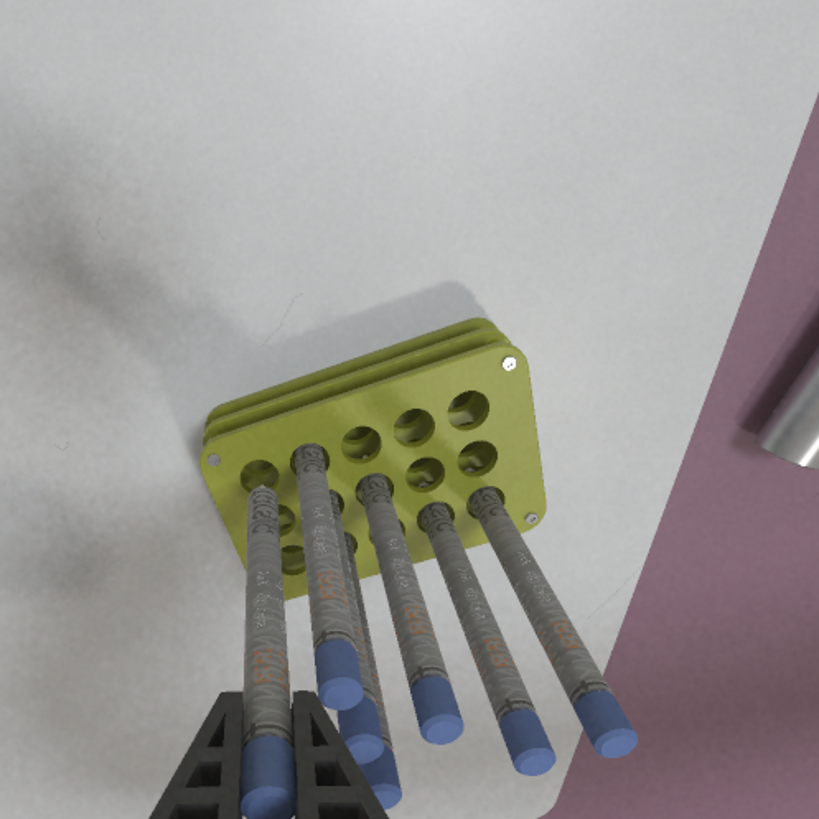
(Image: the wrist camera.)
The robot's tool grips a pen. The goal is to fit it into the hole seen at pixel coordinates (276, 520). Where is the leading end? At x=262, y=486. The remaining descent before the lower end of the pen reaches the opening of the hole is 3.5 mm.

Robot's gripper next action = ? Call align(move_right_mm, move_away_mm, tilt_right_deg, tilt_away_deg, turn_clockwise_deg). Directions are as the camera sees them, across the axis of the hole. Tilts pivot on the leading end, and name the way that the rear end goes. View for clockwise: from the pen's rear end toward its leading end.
align(4.3, 14.6, 0, 5, 0)

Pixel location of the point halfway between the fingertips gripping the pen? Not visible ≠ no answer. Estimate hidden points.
x=267, y=710

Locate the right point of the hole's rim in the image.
x=295, y=520

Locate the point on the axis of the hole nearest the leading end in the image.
x=277, y=526

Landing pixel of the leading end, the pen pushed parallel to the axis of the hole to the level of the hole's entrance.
x=262, y=480
